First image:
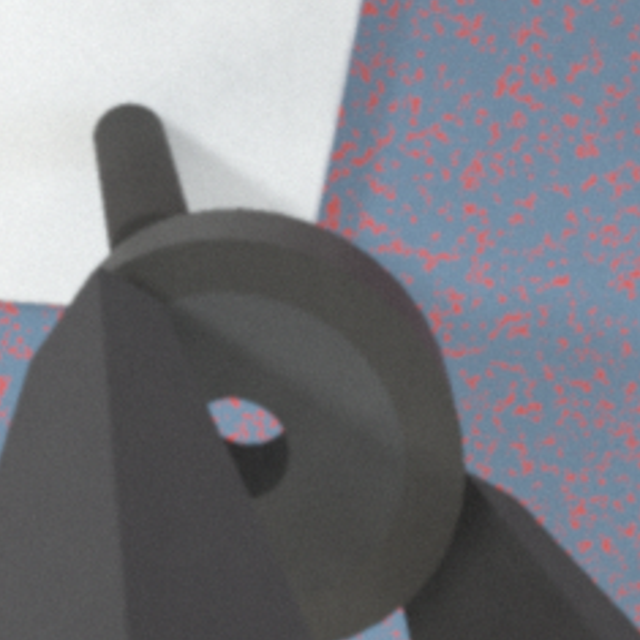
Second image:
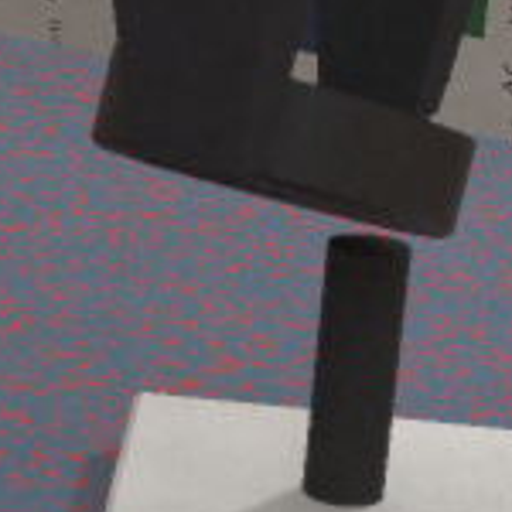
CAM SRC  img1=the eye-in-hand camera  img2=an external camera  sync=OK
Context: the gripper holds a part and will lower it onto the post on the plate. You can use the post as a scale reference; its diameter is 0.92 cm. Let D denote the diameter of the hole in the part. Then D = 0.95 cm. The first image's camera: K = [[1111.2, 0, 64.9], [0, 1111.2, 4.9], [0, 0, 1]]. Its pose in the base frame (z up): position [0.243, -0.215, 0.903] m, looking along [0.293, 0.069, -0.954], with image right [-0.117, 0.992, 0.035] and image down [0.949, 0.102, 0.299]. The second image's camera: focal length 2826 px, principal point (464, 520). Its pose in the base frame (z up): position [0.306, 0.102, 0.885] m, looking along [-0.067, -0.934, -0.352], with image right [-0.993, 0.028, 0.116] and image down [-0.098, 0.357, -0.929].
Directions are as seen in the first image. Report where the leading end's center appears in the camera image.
(245, 397)

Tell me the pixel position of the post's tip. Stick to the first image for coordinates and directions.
(154, 253)

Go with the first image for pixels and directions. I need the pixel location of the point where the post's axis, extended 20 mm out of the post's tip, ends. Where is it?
(181, 374)

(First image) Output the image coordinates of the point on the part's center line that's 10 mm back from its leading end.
(236, 447)

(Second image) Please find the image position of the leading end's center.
(271, 192)

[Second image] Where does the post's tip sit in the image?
(369, 245)

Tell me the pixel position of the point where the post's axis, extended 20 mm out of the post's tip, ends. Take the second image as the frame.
(389, 63)

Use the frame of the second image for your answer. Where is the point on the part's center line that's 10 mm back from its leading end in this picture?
(295, 99)

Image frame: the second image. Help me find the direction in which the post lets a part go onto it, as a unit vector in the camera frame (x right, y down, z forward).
[-0.12, 0.93, 0.35]

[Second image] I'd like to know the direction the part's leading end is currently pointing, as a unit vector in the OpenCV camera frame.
[-0.26, 0.97, 0.05]

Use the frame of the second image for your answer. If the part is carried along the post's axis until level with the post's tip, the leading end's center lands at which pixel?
(264, 259)

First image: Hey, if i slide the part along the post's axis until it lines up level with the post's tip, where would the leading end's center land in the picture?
(232, 354)

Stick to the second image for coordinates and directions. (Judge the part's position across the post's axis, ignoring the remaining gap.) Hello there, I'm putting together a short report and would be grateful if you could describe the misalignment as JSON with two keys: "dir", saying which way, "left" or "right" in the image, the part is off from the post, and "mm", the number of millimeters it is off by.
{"dir": "left", "mm": 11.0}

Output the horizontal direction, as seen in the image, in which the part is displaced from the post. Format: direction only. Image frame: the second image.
left

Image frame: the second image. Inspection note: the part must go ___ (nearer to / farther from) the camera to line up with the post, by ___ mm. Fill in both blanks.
Farther from, 9.9 mm

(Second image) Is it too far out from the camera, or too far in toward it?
Too far in toward the camera, 9.9 mm.

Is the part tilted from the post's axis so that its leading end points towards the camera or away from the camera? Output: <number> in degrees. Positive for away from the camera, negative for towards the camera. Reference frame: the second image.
-17

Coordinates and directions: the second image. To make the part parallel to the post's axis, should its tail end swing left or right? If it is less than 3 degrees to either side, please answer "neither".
left

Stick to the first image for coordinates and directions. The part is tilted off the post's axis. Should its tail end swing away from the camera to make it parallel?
yes

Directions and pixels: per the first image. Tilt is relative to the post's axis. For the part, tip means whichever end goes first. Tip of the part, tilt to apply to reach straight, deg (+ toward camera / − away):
15°
